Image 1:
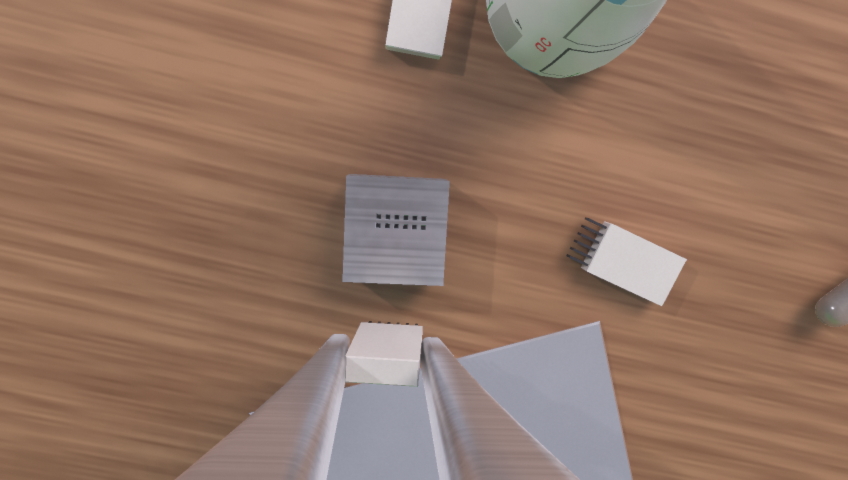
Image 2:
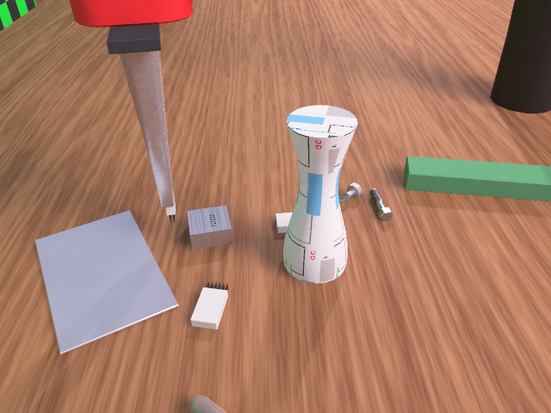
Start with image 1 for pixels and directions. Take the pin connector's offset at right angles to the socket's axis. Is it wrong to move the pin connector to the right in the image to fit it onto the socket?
No

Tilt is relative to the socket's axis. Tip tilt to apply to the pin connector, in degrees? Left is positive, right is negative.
+5°

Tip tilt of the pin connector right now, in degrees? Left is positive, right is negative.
-5°

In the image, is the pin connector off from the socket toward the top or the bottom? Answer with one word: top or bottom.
bottom
